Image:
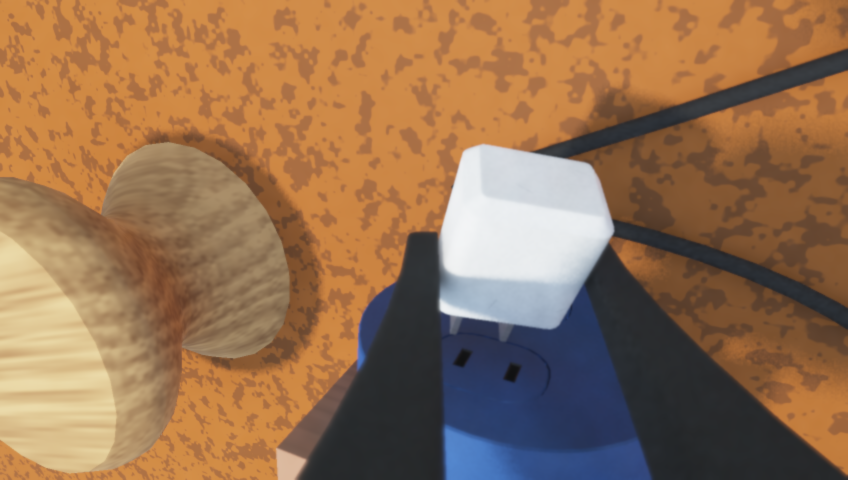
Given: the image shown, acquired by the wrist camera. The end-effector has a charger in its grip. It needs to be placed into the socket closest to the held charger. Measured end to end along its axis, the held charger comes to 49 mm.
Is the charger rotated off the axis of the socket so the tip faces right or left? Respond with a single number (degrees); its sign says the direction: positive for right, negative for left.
-10
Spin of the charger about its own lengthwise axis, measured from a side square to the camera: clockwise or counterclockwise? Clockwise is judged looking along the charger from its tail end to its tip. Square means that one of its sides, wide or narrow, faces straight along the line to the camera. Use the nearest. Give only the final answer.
counterclockwise
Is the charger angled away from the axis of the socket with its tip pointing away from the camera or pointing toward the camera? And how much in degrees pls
away, 20 deg
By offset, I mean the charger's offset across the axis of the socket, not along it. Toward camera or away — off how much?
6.8 mm away from the camera.
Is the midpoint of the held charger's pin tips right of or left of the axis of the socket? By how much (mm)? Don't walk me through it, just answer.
left, 3.6 mm
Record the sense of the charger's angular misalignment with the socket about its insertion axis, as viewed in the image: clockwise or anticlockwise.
anticlockwise
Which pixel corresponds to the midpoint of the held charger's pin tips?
[477, 328]
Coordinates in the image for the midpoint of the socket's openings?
[487, 364]
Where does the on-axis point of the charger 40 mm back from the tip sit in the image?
[526, 212]
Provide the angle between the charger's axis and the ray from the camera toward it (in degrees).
39 deg
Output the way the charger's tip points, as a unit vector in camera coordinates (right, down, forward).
[-0.18, 0.70, 0.69]
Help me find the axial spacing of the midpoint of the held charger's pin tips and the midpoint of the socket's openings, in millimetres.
5.6 mm
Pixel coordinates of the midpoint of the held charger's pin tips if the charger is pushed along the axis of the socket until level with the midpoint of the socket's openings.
[475, 346]
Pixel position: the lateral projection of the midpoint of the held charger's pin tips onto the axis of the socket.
[490, 345]
